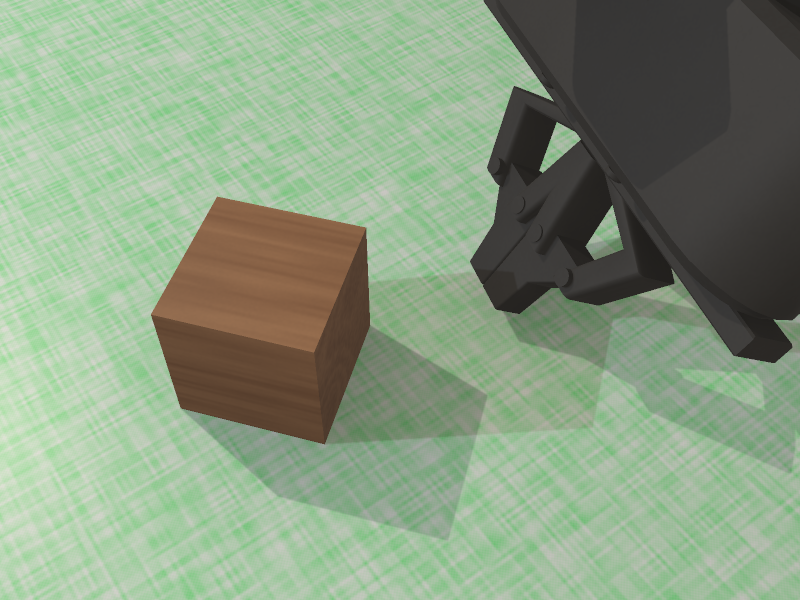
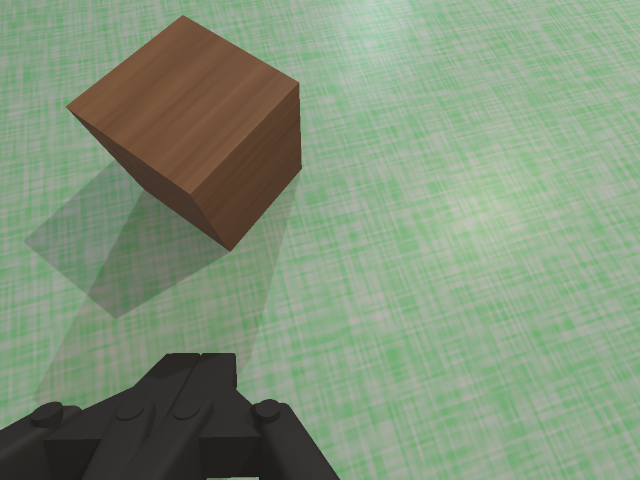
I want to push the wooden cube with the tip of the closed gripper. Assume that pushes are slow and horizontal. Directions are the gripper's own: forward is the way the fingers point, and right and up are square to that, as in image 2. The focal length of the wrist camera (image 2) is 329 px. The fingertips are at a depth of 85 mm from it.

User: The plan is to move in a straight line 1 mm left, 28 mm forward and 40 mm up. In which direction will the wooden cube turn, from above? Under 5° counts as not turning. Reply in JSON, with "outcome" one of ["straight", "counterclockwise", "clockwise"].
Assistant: {"outcome": "counterclockwise"}
